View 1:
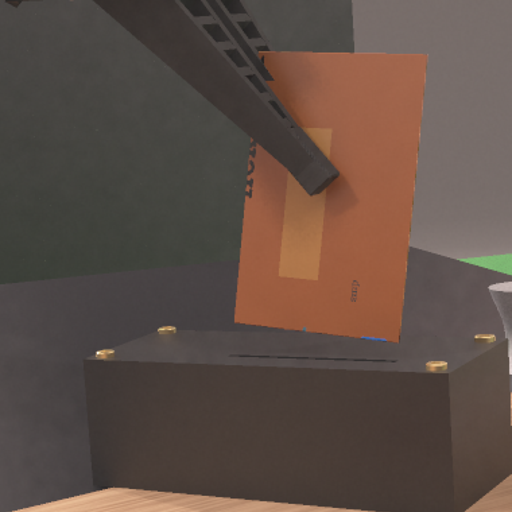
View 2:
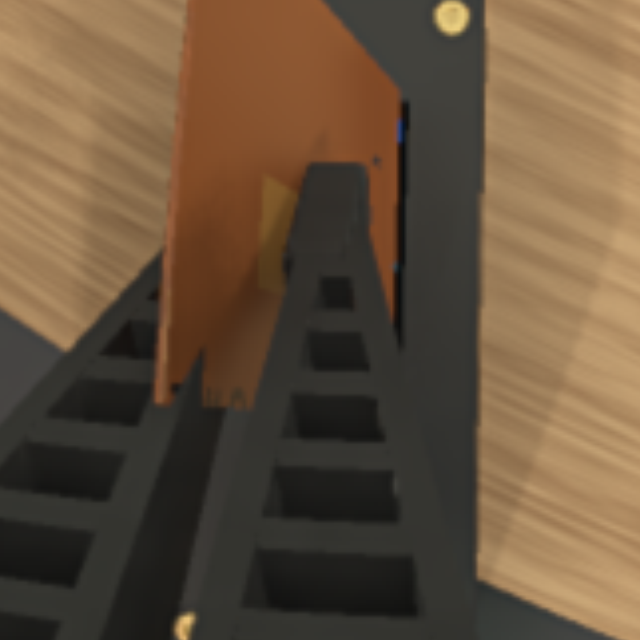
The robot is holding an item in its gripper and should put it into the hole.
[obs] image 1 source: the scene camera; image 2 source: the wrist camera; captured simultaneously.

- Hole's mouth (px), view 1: [310, 358]
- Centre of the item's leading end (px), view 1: [314, 332]
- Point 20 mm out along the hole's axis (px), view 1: [306, 294]
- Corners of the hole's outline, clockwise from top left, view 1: [227, 356], [231, 354], [398, 360], [395, 362]
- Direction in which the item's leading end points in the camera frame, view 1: [-0.07, 0.99, 0.09]
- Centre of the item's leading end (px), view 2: [392, 248]
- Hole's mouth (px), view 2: [397, 259]
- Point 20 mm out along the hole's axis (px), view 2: [385, 256]
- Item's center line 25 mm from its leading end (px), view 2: [351, 224]
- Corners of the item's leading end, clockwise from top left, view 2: [395, 99], [400, 99], [391, 402], [386, 401]
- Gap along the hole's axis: 0.0082 m
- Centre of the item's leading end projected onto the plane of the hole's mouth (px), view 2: [397, 249]
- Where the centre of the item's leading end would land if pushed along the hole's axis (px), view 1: [315, 358]

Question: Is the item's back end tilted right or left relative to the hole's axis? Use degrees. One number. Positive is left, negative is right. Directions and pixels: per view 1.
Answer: -8.5

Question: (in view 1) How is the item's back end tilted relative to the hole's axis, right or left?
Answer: Right

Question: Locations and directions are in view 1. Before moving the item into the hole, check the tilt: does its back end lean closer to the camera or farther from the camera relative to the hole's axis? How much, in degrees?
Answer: 5.8° farther

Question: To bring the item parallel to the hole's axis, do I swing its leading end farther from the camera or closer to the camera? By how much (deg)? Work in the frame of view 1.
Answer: 5.8° farther
